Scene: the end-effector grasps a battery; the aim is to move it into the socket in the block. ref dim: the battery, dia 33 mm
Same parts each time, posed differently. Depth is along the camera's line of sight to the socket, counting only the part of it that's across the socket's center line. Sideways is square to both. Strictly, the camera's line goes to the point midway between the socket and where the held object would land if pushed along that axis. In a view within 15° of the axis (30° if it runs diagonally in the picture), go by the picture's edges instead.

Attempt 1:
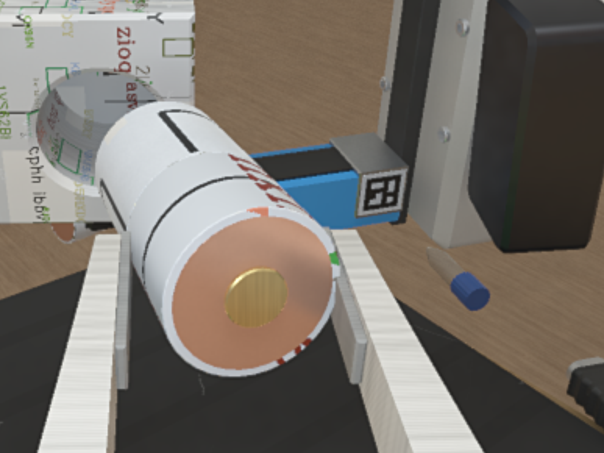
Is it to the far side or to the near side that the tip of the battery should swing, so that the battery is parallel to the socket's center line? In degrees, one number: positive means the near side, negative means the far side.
10
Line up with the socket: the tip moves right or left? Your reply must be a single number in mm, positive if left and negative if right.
15.4
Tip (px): [161, 165]
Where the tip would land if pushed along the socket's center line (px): [160, 134]

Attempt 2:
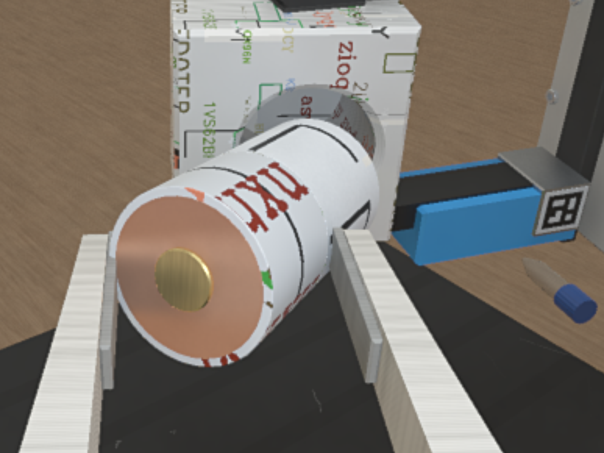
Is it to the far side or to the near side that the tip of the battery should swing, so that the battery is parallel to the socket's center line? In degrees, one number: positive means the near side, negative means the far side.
25
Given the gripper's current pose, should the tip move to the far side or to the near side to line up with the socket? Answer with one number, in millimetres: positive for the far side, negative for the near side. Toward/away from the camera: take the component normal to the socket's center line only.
-3.0
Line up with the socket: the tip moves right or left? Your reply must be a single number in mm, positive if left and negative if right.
-1.6
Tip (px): [311, 185]
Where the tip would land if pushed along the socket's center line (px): [305, 165]

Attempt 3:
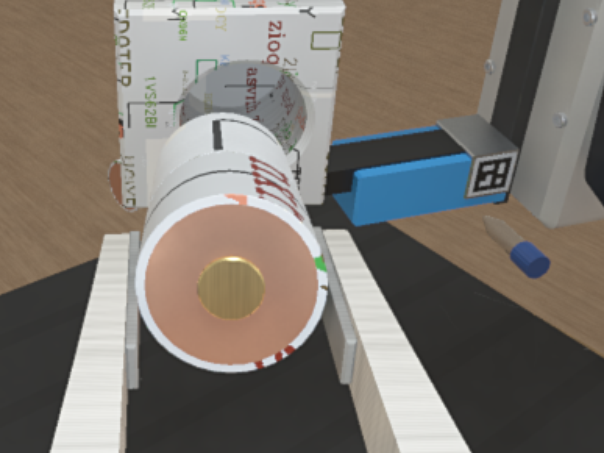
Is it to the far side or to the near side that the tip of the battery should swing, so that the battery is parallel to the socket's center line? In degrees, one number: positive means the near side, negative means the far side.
18
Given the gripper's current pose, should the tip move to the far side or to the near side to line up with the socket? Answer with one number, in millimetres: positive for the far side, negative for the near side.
-1.7
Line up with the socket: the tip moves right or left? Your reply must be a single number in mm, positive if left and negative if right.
-7.7
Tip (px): [222, 177]
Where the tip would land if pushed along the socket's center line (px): [216, 133]

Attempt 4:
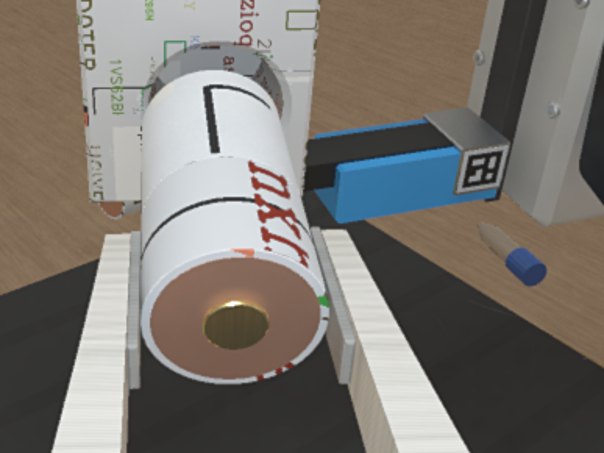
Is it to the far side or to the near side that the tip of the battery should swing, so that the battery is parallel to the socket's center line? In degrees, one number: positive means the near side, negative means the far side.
-3
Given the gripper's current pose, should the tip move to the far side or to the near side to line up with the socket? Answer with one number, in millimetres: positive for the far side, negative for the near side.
1.0
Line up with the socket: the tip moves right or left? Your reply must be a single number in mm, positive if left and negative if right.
-2.0
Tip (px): [210, 129]
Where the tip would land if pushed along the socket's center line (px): [207, 108]

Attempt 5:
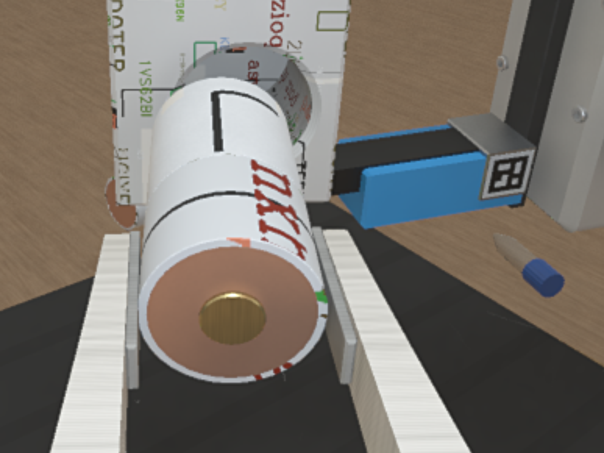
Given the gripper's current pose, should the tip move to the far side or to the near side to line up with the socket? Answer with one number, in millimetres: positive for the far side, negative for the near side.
-0.6
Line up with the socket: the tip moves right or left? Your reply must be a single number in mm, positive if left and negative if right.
-7.2
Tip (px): [219, 138]
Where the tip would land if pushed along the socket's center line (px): [217, 120]

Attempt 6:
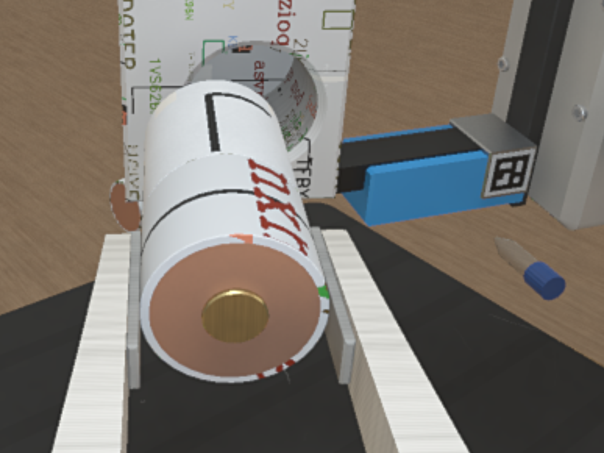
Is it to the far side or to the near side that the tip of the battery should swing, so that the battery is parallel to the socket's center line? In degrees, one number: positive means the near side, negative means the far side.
0
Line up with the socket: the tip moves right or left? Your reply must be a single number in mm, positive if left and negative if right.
-11.1
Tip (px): [212, 141]
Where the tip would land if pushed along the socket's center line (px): [209, 116]

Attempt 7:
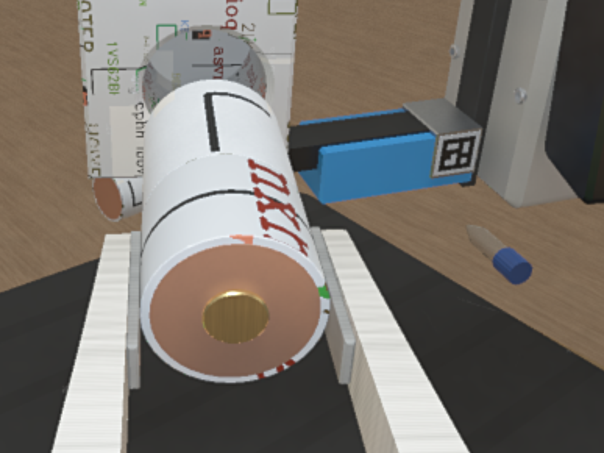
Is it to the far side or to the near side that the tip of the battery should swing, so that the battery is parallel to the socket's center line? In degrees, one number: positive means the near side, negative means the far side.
0
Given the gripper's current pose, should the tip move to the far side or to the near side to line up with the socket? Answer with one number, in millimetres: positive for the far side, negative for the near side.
0.0
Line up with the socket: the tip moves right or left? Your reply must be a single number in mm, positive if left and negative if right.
0.0
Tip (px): [211, 140]
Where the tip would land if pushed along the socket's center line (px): [204, 91]

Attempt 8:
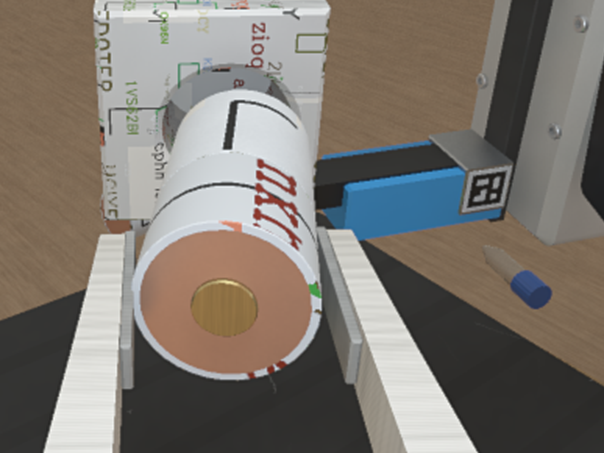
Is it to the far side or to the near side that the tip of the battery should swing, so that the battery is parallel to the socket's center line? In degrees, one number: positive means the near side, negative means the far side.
6
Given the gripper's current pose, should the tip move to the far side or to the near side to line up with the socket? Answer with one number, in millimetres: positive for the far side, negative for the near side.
1.2
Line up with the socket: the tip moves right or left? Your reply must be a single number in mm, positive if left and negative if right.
2.3
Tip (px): [241, 152]
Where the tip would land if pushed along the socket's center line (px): [236, 125]
